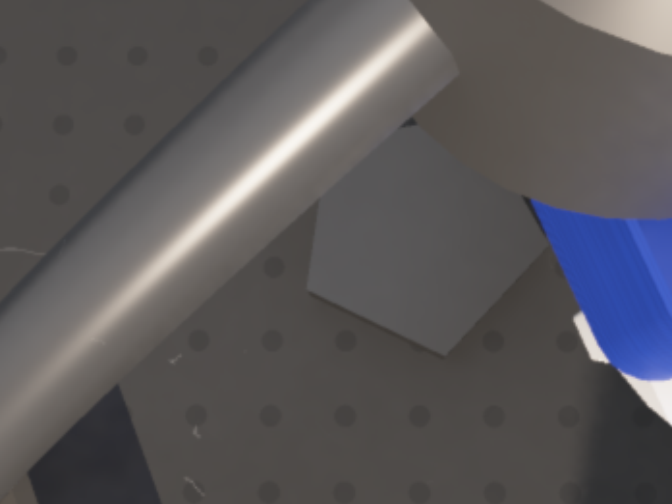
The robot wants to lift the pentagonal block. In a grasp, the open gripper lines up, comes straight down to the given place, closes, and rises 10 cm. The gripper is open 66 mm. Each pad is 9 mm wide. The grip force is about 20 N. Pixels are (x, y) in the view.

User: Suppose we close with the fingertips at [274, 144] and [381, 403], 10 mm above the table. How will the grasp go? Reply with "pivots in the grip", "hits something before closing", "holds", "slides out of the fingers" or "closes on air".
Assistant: slides out of the fingers
